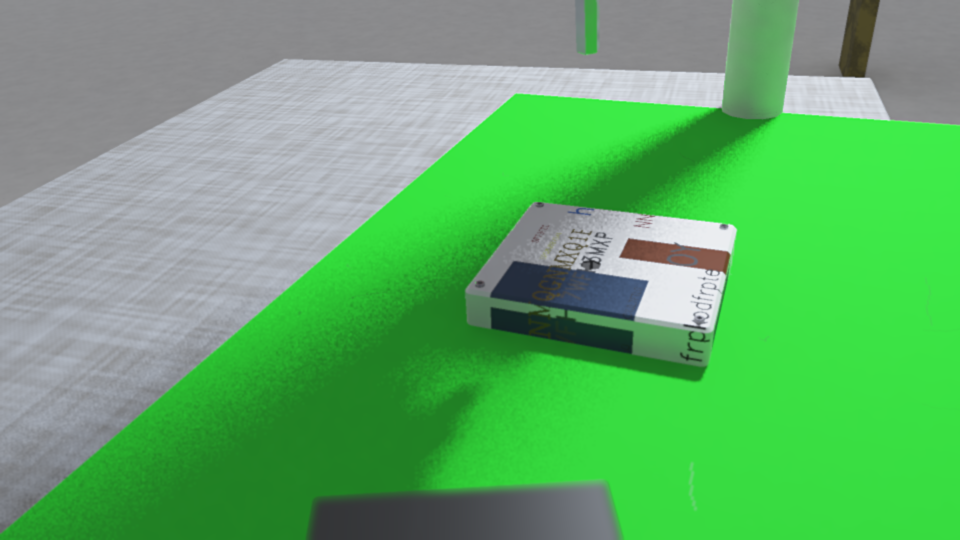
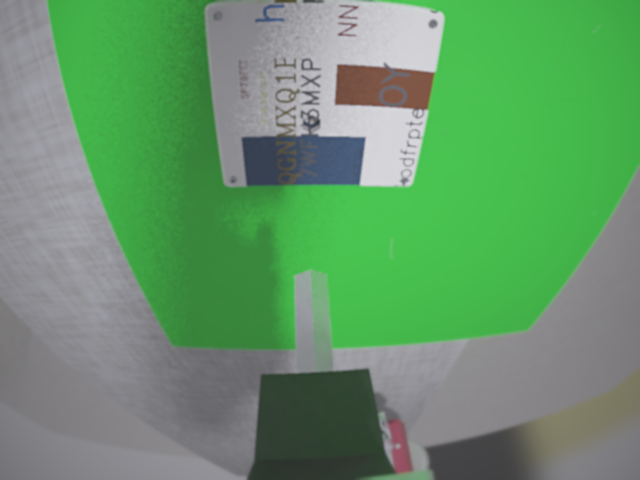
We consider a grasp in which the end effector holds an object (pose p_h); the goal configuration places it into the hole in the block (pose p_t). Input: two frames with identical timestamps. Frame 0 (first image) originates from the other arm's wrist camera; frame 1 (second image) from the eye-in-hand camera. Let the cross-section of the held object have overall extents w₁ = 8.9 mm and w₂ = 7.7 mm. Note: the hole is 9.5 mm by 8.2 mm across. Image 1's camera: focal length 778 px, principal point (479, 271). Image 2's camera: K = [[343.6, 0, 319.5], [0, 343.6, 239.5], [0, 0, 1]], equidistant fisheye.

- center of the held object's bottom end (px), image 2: (310, 277)
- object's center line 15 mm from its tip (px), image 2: (313, 334)
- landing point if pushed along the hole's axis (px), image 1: (583, 263)
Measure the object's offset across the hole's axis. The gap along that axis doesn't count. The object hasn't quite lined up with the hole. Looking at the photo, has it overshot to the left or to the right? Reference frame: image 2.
It has overshot to the left.
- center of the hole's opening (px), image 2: (311, 124)
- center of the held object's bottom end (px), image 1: (588, 50)
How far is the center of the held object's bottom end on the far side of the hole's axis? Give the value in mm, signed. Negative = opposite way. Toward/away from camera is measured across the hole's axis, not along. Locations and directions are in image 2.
-0.5
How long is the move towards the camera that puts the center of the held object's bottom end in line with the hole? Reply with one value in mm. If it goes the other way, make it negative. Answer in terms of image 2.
-0.5
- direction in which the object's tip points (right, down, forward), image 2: [-0.05, -0.81, 0.59]
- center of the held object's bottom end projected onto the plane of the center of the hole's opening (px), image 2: (304, 123)
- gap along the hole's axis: 90.2 mm
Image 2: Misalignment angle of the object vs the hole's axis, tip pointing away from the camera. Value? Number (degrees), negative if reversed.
-10
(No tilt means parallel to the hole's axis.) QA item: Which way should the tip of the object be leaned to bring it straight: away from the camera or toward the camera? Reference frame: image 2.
The tip should be leaned 10° away from the camera.
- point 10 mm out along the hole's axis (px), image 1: (591, 244)
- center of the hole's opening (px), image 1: (590, 264)
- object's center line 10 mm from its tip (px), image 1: (587, 24)
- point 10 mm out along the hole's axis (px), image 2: (312, 133)
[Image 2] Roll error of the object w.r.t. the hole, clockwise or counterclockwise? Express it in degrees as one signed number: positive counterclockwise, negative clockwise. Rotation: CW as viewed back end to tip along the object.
3
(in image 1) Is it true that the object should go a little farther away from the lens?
No
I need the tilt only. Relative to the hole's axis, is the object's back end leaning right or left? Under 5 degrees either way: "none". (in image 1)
none
